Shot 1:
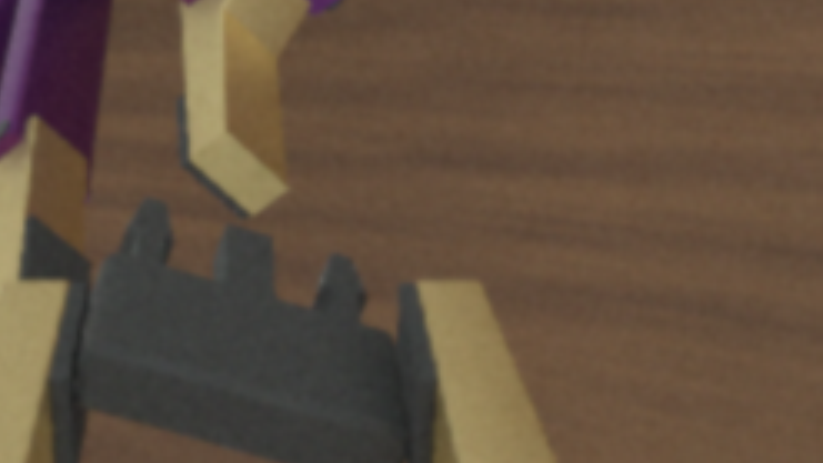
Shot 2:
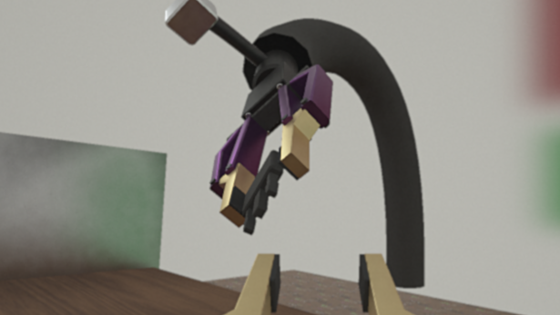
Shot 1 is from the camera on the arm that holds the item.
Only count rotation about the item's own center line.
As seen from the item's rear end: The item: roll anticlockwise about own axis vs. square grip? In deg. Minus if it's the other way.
-18
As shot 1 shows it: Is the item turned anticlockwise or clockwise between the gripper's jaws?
clockwise
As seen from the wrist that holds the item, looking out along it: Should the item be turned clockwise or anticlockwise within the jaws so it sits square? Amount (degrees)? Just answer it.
18° anticlockwise
